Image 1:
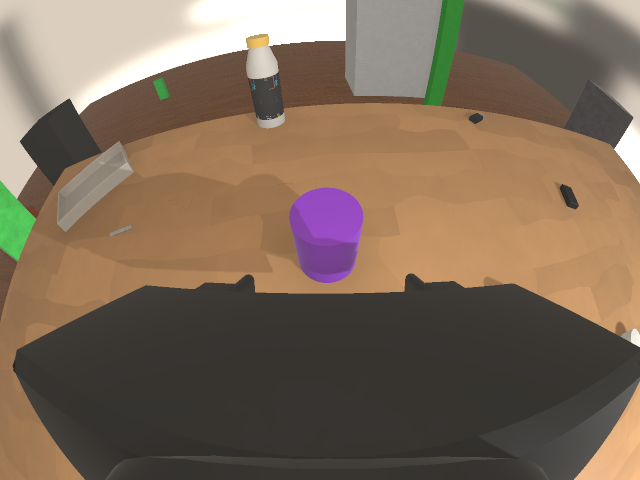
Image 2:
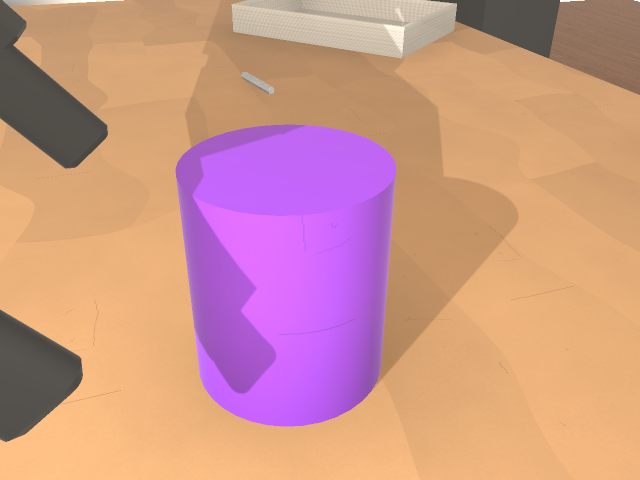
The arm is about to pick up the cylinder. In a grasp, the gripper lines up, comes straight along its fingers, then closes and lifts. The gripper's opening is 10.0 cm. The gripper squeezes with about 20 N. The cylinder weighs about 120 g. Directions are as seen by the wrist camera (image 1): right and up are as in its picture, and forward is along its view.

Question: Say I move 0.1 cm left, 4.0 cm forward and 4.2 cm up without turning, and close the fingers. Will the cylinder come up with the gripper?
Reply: Yes.

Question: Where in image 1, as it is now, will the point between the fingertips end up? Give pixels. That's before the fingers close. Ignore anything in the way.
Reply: (326, 226)
